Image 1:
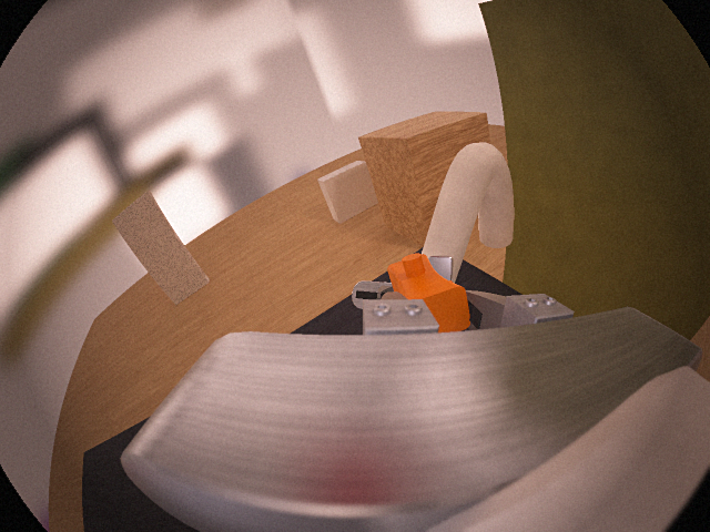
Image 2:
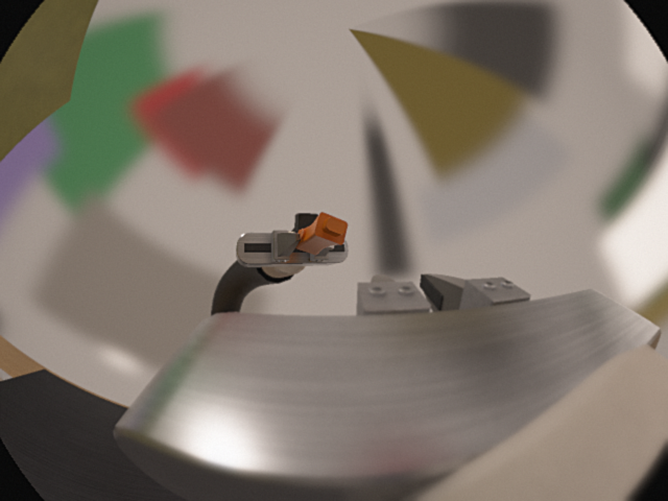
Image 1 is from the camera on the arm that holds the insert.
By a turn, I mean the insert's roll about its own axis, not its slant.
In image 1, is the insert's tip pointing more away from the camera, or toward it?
away

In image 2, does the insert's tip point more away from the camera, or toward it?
toward

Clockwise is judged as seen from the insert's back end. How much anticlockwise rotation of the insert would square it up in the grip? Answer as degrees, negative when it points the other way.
-19

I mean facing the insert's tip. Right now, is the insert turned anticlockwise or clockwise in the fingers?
clockwise

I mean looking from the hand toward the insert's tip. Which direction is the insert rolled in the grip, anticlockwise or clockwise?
anticlockwise
